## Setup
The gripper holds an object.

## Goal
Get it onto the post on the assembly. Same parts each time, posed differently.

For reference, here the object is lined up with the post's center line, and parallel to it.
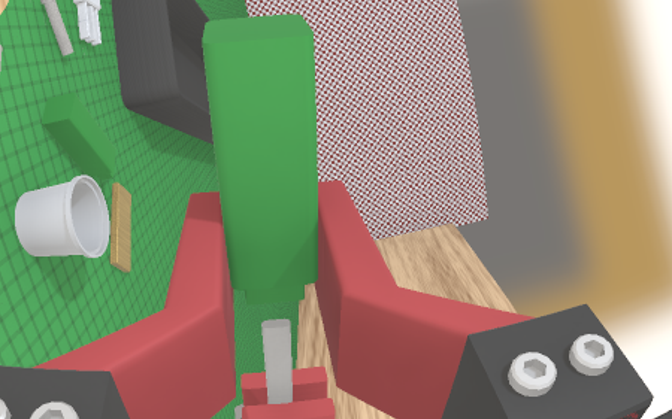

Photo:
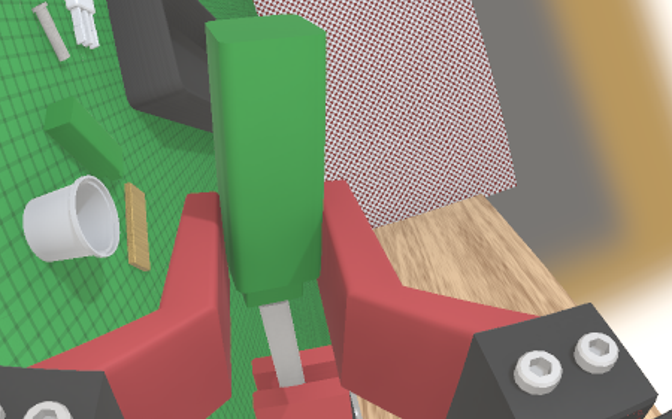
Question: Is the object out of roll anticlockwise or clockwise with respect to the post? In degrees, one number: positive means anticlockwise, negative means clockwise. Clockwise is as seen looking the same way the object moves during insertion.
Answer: +11

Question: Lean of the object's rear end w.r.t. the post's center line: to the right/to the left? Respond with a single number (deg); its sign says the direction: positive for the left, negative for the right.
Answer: -8

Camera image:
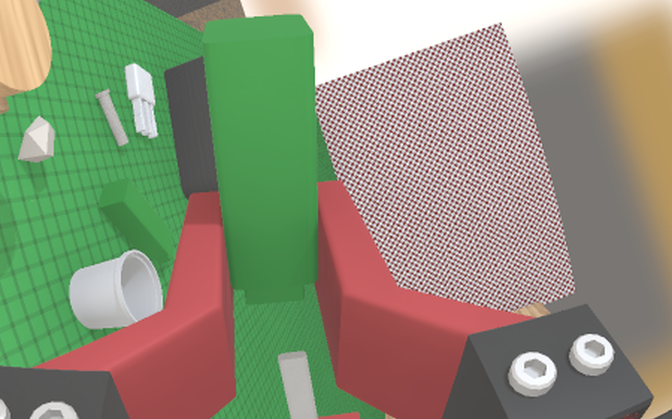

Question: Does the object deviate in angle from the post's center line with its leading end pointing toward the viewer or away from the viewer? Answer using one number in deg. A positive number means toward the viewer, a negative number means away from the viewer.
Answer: -13

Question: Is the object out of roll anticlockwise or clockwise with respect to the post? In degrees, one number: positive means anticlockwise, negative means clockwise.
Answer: +5

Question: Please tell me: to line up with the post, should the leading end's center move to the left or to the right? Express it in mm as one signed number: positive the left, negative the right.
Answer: -1.0

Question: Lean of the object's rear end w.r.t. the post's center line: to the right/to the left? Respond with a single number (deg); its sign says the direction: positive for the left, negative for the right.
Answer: -6

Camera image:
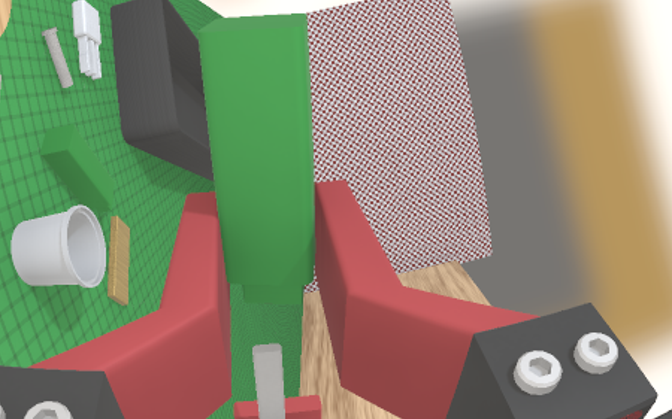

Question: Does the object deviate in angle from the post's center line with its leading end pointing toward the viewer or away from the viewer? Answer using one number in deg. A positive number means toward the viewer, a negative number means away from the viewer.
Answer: 0

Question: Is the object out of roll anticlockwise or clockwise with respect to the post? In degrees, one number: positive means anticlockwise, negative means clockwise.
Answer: -10

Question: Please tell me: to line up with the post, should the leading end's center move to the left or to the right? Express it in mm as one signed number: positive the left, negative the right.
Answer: +2.5

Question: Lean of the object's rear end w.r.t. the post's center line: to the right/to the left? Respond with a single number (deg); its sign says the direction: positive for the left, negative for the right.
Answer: 0

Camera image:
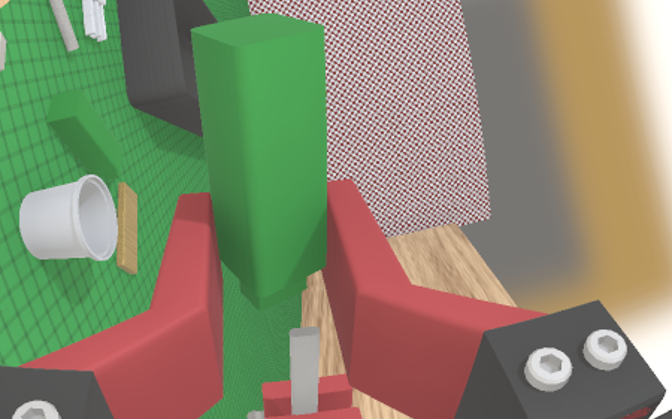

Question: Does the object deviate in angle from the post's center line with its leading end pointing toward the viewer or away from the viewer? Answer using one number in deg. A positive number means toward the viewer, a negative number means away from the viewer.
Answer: 0

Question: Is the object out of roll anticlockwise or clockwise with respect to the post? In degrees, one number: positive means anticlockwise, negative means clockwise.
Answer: +29

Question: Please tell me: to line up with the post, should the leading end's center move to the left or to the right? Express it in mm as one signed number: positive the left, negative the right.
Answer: -5.8

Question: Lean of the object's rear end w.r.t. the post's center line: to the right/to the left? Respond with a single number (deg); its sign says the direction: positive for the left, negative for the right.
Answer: 0

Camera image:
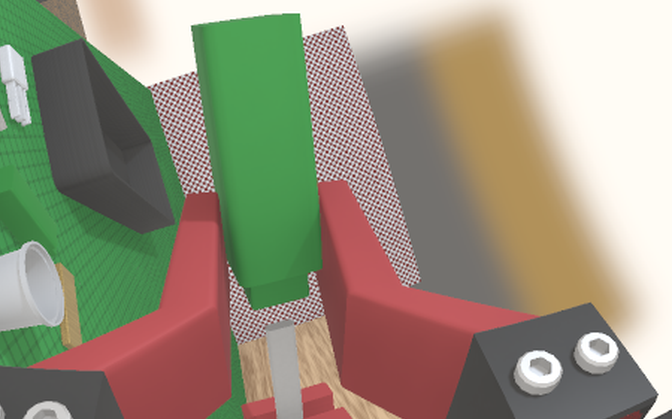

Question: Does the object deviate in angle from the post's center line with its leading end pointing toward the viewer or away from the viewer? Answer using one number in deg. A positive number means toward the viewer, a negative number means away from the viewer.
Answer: 0

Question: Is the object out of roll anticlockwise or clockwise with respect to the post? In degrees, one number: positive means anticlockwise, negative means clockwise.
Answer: 0

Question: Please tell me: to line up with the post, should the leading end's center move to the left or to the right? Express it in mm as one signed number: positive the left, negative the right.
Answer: 0.0

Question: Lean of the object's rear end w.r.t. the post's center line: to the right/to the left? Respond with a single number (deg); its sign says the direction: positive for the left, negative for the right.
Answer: 0

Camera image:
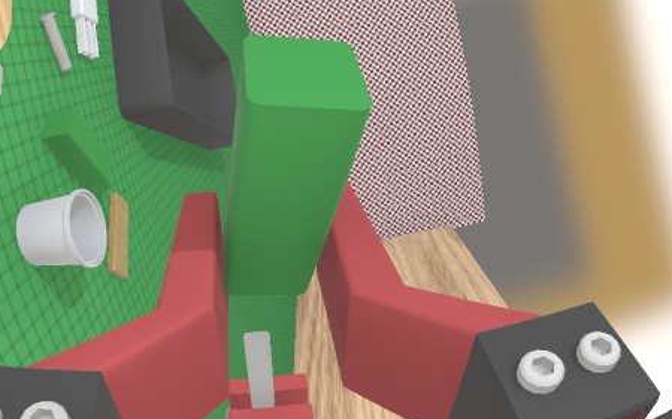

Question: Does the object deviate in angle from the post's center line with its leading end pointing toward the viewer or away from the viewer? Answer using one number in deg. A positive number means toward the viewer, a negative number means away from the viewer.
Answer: -18

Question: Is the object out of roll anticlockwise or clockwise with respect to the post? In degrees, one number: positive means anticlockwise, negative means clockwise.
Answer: 0

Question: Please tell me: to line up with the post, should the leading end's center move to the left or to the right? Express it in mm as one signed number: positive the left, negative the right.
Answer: +1.6

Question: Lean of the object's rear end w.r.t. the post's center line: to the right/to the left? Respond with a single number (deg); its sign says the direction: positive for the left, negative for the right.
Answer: -9

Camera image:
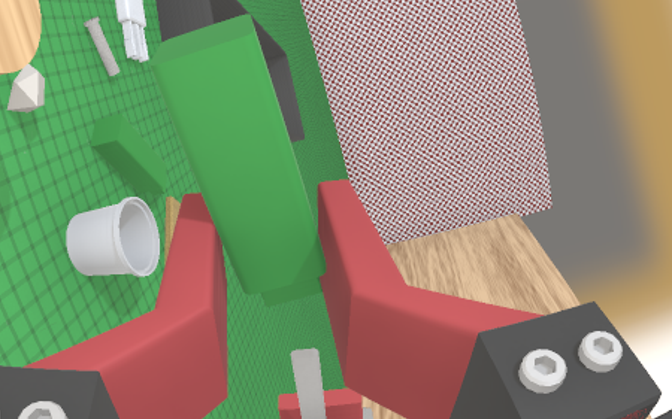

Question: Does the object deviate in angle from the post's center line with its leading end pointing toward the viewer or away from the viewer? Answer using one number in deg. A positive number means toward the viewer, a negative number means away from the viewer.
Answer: 0

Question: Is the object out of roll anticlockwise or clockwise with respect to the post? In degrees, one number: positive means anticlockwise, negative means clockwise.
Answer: +6

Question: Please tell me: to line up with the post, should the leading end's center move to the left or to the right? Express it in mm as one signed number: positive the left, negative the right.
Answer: -0.4

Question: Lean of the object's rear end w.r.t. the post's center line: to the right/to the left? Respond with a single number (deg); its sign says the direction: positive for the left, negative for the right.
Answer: +8
